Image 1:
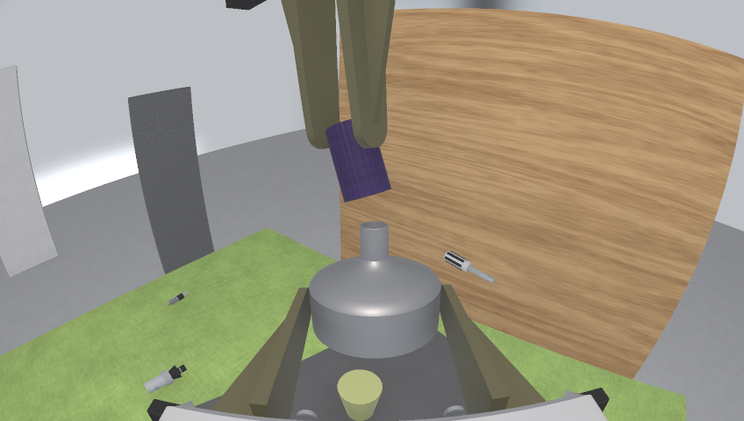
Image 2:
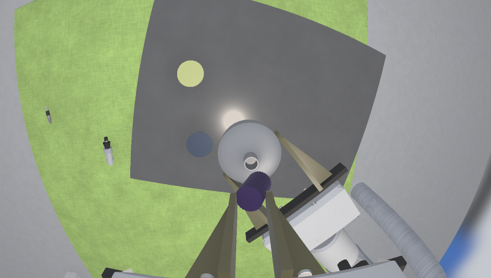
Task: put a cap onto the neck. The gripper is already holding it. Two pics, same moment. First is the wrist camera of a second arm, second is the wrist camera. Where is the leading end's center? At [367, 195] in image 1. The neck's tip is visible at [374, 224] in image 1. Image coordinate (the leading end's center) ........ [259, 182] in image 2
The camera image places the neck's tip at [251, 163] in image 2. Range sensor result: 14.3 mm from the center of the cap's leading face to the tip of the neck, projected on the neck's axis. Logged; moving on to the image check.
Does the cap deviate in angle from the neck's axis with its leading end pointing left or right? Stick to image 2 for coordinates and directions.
right
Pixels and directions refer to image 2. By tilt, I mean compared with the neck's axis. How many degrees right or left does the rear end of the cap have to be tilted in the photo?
19° right.
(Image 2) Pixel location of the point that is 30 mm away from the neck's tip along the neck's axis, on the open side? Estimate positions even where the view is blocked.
[253, 178]
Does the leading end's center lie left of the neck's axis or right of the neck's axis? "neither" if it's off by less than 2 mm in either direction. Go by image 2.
right
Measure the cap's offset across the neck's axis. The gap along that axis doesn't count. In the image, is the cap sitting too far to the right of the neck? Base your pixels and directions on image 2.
Yes
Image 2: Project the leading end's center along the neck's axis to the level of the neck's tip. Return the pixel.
[257, 175]
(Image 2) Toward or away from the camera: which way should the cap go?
Toward the camera
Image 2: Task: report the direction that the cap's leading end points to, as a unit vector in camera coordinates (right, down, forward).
[0.30, -0.21, 0.93]
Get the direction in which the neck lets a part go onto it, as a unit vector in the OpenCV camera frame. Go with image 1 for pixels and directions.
[0.02, 0.97, 0.23]
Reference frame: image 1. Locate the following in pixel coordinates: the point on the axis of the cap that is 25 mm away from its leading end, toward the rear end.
[349, 131]
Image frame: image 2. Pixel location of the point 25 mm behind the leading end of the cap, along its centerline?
[249, 197]
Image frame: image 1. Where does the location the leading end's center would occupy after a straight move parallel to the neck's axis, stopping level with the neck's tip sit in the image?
[368, 232]
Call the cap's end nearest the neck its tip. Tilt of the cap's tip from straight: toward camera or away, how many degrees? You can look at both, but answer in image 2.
Away, 4°
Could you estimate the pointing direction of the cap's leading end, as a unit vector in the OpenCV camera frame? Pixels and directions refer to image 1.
[0.27, 0.96, 0.02]
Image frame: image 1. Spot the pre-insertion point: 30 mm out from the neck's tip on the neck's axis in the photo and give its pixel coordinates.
[372, 151]
